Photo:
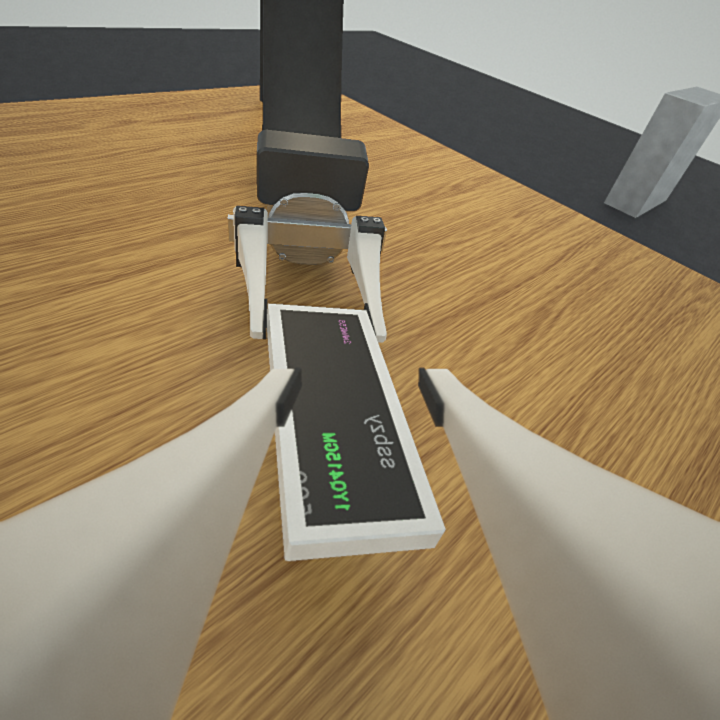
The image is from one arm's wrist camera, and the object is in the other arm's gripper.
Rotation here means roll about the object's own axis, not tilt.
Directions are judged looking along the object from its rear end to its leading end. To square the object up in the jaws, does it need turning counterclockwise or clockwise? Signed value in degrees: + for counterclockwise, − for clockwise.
-4
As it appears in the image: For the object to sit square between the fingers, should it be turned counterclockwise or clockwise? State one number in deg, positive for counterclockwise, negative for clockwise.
+4
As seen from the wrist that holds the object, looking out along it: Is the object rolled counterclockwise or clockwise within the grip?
counterclockwise
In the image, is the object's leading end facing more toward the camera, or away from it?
toward
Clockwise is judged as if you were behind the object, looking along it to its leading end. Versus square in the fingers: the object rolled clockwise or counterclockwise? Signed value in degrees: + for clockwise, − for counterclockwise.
-4
